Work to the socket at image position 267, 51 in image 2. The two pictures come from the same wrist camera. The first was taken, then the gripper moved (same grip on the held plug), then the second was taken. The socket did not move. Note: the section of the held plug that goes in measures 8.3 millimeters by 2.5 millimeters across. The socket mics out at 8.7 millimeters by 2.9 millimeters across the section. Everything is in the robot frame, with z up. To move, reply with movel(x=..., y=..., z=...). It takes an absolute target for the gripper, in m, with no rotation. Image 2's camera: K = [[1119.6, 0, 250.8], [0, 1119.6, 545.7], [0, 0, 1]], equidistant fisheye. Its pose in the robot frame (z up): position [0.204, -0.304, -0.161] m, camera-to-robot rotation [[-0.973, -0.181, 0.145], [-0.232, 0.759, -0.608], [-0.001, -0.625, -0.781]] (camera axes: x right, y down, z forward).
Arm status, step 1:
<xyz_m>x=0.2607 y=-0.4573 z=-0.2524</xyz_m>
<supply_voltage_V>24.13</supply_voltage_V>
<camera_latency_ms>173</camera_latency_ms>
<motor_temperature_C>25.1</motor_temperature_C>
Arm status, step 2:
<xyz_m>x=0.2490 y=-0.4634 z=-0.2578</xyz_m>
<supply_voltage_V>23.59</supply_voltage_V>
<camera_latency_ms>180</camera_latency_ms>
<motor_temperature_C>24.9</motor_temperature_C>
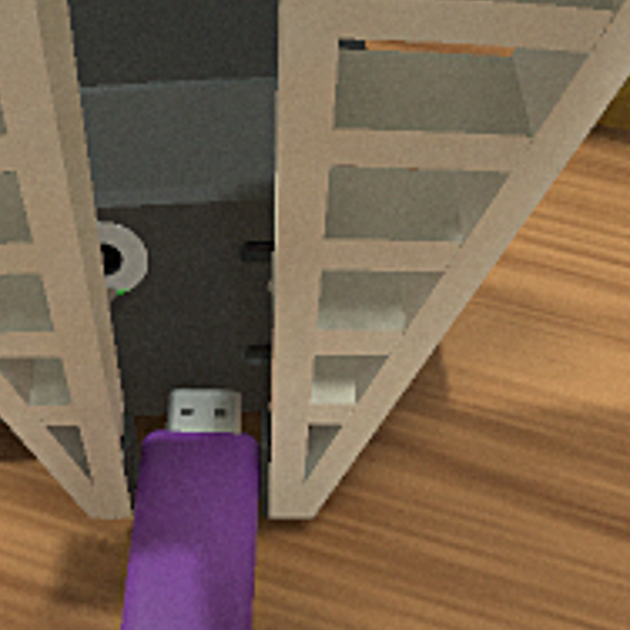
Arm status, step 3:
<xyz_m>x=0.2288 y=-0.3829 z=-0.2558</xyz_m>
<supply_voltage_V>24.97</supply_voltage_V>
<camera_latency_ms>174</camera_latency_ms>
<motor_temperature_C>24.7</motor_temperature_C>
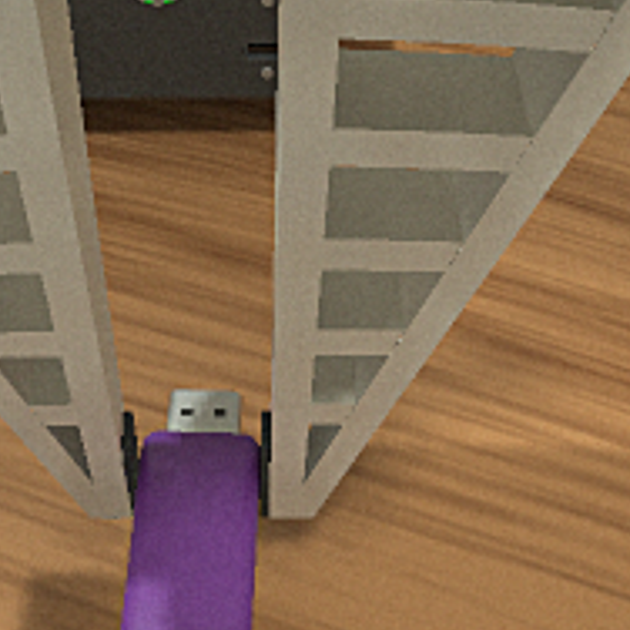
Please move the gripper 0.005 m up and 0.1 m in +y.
movel(x=0.2288, y=-0.2829, z=-0.2508)
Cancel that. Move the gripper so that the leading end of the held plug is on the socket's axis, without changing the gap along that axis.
movel(x=0.2225, y=-0.3843, z=-0.2557)
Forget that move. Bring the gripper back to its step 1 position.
movel(x=0.2607, y=-0.4573, z=-0.2524)
